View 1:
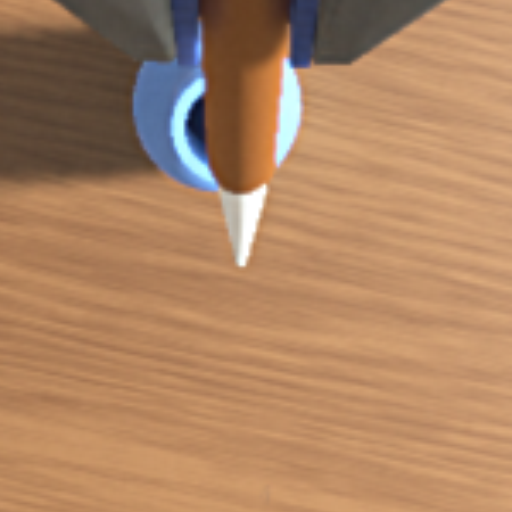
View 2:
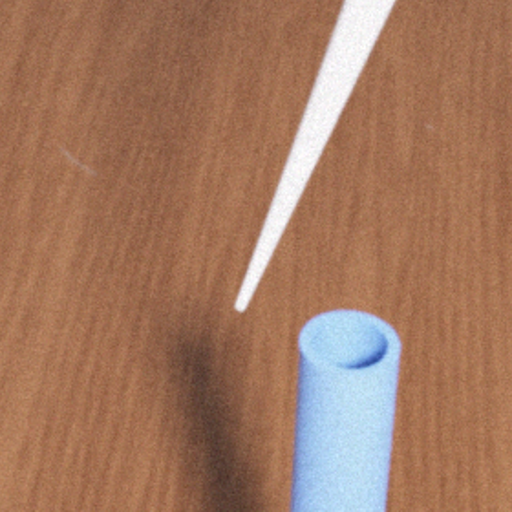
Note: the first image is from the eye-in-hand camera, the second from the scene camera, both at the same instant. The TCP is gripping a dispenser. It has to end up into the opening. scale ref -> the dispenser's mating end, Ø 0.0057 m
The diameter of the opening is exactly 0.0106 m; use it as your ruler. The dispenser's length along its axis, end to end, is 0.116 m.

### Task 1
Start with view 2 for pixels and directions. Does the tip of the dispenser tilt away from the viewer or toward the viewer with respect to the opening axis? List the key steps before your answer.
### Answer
If it were straight, the dispenser would be seen about 51° from end-on
It's seen about 57° from end-on
Its rear end leans 57 - 51 = 6° away from the viewer, so its tip points toward the viewer
So: toward
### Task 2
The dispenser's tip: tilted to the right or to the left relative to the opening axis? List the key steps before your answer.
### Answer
Tip at x=239, y=307
30 mm back along its center line: x=318, y=120
If it were straight, that would be at x=247, y=116
The difference has a component of 71.0 px to the right
At about 7.95 px/mm, that's 71.0 / 7.95 = 8.9 mm
Its rear end leans asin(8.9 / 30) = 17° that way, so its tip points to the left
So: left
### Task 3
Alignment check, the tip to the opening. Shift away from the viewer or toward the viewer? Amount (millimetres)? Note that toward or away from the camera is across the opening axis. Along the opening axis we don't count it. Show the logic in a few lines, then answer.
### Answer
Tip at x=239, y=307, opening at x=349, y=343
Gap along the axis ≈ 8.5 mm
Pushed straight in, it lands at x=237, y=357
Its miss has a component of 21.7 px toward the viewer
Scale that way ≈ 4.85 px/mm
Offset = 21.7 / 4.85 = 4.5 mm
So: away, 4.5 mm
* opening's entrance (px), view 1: x=225, y=128
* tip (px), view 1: x=240, y=261
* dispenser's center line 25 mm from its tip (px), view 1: x=241, y=218
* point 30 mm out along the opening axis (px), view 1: x=232, y=143
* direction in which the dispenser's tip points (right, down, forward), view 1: [0.00, -0.02, 1.00]
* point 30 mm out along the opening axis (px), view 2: x=363, y=161
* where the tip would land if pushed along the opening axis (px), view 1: x=238, y=252
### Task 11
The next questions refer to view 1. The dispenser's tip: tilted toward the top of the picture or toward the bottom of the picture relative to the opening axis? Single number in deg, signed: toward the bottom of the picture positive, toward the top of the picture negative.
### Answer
+18
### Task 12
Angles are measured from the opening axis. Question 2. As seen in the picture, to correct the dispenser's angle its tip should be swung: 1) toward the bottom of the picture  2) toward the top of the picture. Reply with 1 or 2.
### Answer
2
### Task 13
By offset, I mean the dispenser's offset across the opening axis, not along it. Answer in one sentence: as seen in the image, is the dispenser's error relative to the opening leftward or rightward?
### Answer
Its error is rightward.
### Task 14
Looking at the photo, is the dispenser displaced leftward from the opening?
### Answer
No
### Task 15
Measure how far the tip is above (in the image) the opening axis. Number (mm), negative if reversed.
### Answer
-15.6
